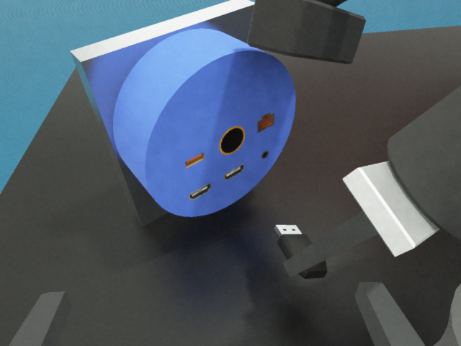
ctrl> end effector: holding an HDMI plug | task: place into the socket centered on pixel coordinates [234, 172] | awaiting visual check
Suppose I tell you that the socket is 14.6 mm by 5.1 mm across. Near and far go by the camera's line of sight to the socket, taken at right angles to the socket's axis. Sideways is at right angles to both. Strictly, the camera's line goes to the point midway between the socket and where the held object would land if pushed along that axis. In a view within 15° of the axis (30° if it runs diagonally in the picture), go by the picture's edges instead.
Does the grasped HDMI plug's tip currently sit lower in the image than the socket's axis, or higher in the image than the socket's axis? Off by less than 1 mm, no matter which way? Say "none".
Lower

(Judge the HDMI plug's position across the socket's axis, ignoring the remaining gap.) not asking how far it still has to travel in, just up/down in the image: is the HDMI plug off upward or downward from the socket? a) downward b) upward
a

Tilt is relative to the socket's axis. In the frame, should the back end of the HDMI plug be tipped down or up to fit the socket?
up

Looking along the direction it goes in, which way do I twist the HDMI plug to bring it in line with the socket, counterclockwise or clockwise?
Twist it 25.7° counterclockwise.

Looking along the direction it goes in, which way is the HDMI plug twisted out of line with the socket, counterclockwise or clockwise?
It's twisted 25.7° clockwise out of line.

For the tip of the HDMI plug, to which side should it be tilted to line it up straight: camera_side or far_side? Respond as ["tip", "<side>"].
["tip", "camera_side"]

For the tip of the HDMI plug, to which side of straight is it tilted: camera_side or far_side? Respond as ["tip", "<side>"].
["tip", "far_side"]

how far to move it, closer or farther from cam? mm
closer, 9.6 mm

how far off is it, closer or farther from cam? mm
farther, 9.6 mm

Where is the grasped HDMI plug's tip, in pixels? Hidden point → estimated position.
[284, 227]

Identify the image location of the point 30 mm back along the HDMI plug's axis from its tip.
[311, 267]

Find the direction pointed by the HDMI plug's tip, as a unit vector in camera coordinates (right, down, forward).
[-0.32, -0.52, 0.79]

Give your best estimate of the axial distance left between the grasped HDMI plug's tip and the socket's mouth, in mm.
46.0 mm

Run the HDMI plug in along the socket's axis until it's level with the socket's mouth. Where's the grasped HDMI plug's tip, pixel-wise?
[235, 183]

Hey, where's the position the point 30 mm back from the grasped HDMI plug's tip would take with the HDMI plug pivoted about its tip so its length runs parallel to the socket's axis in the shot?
[324, 263]

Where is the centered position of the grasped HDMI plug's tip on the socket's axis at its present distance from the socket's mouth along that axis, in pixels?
[284, 216]
